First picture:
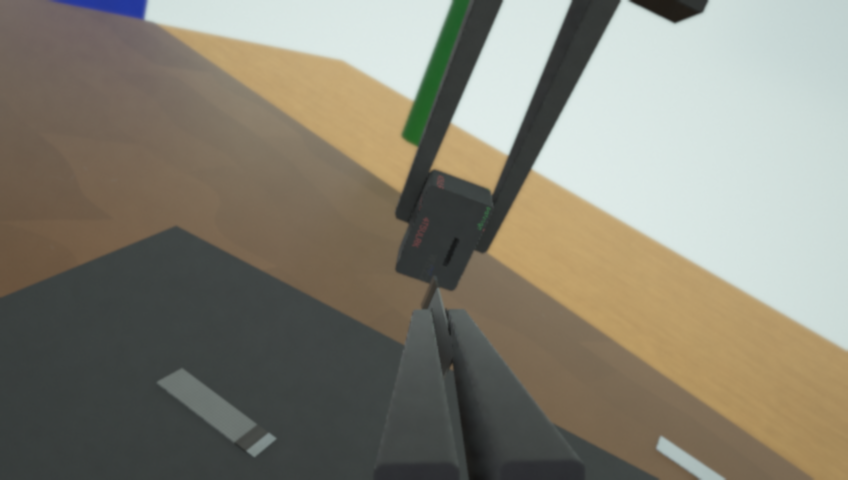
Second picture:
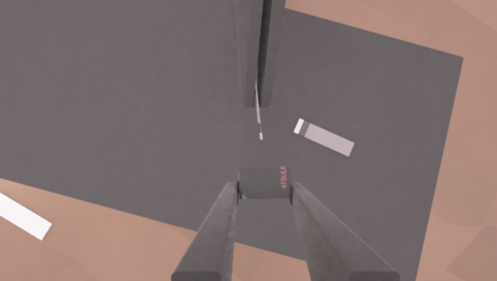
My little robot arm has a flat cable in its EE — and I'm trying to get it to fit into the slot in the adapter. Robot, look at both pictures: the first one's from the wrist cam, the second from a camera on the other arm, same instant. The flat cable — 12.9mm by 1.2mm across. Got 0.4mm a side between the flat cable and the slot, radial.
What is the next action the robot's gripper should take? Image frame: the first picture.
Tilt the flat cable's rear end 8 degrees left and 7 degrees away from the camera, pivoting on its tip. Shift the flat cable 7.8 mm right and 5.4 mm towards the camera. Then slide it straight in.
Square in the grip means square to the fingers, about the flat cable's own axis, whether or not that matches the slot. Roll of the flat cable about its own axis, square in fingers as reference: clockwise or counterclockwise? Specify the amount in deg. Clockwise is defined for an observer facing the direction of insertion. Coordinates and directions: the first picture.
22 degrees clockwise
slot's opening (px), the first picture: (450,252)
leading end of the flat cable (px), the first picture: (428,290)
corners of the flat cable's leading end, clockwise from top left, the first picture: (433,275), (436,276), (423,305), (420,304)
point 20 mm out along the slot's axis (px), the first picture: (450,279)
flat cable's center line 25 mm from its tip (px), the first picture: (436,324)
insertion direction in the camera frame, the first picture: [0.05, -0.48, 0.88]
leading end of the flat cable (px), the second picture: (260,139)
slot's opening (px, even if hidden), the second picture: (253,170)
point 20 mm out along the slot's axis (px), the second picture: (252,137)
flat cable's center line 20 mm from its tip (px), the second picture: (257,107)
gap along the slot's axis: 19.7 mm
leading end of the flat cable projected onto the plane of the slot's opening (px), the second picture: (261,171)
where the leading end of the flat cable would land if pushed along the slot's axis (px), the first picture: (430,263)
